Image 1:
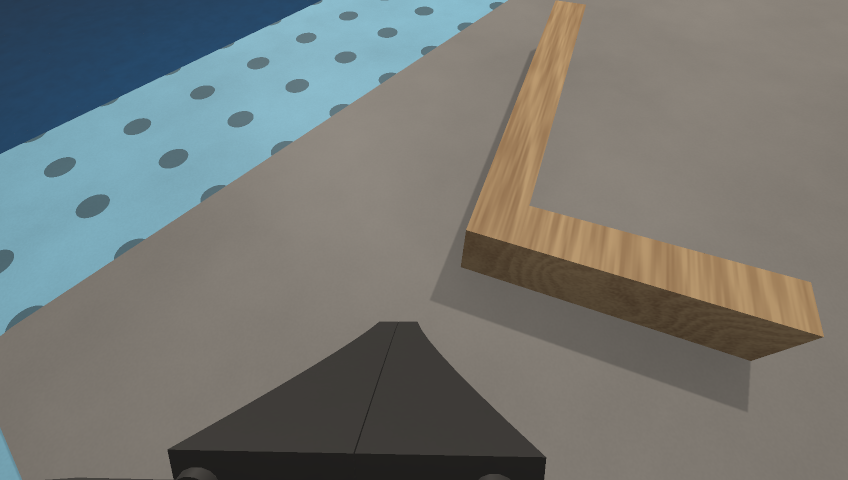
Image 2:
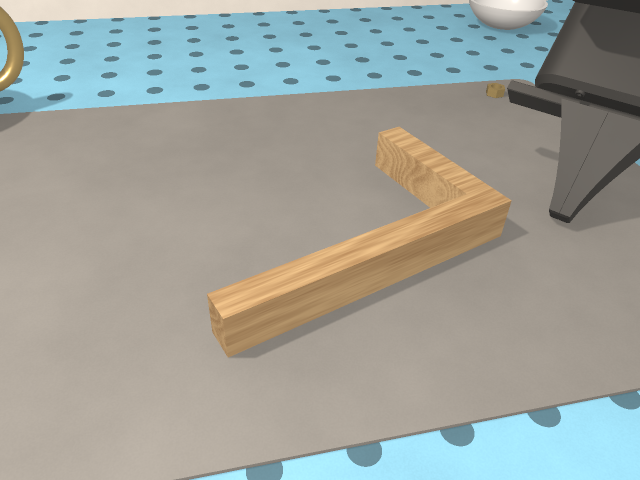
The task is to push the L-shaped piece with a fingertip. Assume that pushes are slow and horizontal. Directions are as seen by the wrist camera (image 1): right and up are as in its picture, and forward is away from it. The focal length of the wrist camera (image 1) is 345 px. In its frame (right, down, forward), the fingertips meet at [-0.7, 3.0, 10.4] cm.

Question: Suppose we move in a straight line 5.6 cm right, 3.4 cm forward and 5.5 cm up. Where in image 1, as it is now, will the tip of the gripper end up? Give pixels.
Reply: [544, 177]

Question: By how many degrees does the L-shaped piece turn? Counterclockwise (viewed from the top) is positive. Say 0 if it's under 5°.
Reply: 0

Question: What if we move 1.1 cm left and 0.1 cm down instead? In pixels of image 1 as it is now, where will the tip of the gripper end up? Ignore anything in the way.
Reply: [363, 344]
